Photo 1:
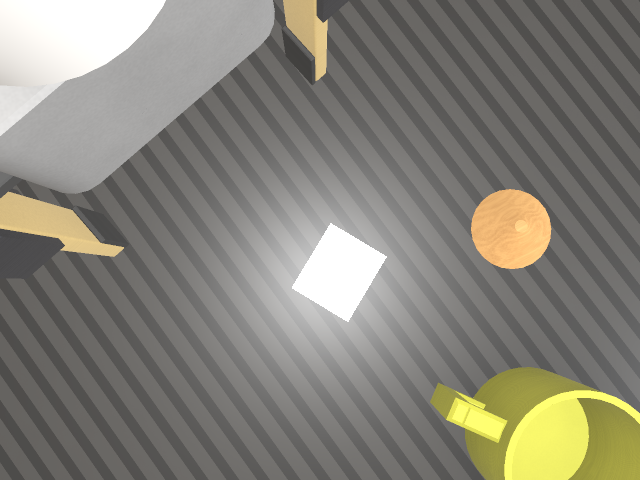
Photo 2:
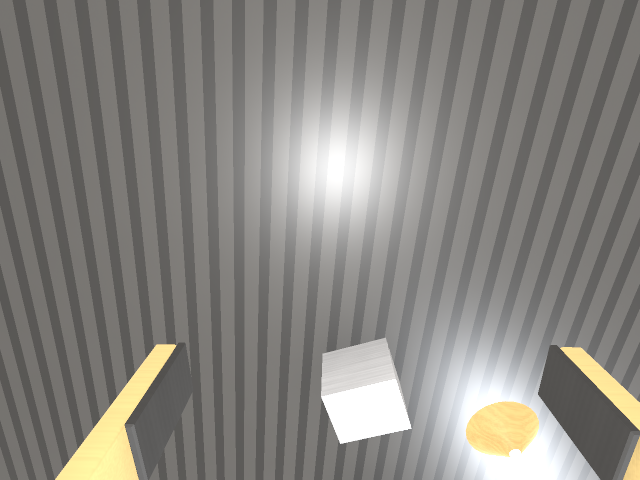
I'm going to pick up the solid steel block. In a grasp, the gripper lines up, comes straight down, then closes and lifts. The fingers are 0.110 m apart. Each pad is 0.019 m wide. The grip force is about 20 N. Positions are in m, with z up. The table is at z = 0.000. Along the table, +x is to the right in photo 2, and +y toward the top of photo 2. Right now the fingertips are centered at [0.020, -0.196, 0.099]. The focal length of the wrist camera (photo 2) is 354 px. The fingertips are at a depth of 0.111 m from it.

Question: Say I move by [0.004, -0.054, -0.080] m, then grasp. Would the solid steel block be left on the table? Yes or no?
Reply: Yes

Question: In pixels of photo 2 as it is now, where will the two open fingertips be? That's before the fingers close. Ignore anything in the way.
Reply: [260, 350] and [451, 351]

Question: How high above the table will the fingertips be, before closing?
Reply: 0.020 m

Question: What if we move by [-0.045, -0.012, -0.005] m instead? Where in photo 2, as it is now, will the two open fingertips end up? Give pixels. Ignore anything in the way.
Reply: [71, 383] and [389, 386]

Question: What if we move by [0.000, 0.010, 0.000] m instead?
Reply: [186, 339] and [549, 341]
